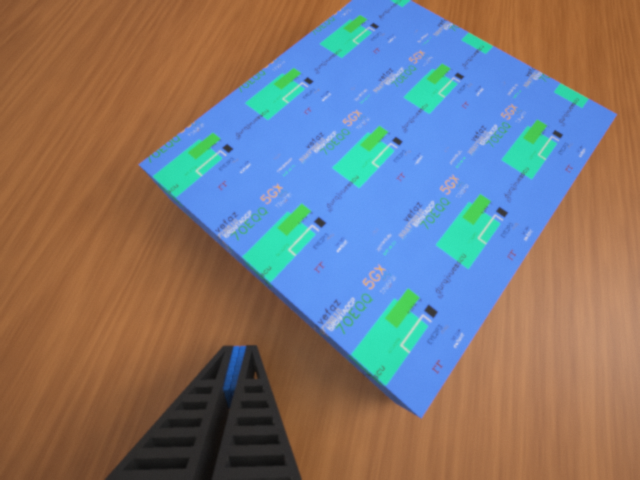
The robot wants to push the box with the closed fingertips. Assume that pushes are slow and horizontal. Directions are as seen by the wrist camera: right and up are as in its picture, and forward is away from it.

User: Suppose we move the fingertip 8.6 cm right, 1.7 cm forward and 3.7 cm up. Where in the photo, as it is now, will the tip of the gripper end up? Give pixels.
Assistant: (430, 264)

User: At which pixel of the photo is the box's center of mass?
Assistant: (384, 159)

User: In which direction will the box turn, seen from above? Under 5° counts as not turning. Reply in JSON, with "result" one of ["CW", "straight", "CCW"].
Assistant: {"result": "CCW"}
